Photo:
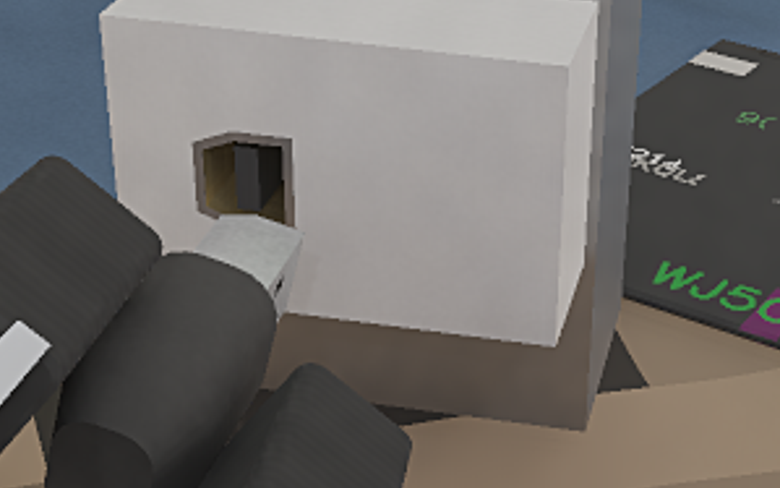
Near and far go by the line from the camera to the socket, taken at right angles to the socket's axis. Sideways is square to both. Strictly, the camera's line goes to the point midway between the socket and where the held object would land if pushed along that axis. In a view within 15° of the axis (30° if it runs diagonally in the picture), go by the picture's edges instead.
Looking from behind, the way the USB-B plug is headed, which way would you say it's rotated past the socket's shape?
Clockwise.
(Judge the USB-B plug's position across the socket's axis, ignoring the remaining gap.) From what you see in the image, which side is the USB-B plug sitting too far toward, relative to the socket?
The right
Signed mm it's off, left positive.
-5 mm
